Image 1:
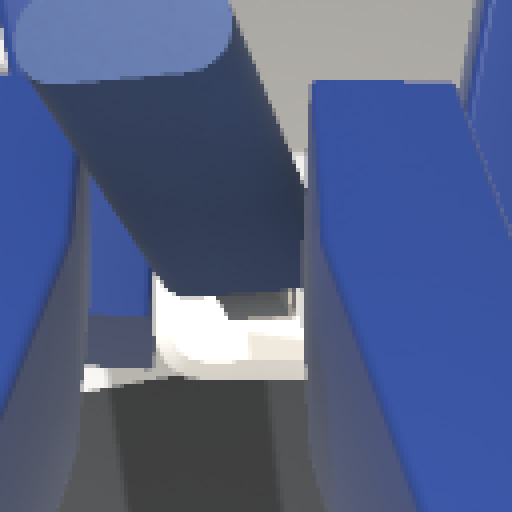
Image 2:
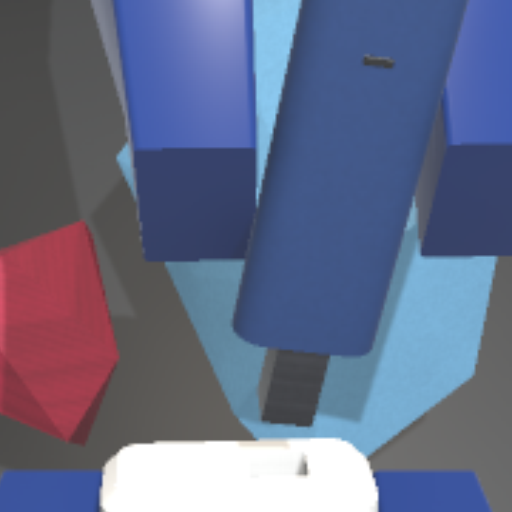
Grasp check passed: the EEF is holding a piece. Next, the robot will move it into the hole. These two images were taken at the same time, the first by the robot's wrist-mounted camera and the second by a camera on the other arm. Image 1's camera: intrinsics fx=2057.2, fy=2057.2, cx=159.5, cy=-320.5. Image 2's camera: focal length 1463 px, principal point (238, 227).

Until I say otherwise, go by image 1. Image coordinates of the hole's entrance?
(263, 283)
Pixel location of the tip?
(258, 288)
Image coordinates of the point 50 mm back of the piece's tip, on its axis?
(123, 32)
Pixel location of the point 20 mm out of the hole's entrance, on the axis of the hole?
(272, 276)
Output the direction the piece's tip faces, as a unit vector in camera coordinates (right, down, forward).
[0.20, 0.54, 0.82]
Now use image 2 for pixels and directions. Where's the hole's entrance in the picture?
(277, 464)
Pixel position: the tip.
(283, 409)
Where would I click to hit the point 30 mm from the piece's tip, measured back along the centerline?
(355, 119)
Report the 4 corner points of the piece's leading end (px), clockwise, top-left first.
(256, 391), (306, 397), (311, 428), (260, 422)
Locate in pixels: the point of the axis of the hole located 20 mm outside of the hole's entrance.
(277, 256)
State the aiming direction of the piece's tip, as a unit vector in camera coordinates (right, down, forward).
[-0.18, 0.86, 0.49]
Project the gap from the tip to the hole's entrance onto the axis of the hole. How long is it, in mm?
5 mm
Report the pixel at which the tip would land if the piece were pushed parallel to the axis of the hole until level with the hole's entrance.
(283, 462)
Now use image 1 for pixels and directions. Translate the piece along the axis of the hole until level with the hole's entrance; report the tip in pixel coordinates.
(256, 290)
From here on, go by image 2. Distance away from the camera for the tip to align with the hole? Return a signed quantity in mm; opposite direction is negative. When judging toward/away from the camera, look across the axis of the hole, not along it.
-1
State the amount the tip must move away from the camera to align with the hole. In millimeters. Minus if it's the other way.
-1
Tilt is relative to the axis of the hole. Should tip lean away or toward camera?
toward
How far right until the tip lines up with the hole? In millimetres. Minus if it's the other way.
-1
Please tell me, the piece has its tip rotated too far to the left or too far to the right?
Too far to the left.
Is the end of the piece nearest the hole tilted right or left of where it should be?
left
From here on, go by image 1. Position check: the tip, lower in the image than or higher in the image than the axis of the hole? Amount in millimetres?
0 mm
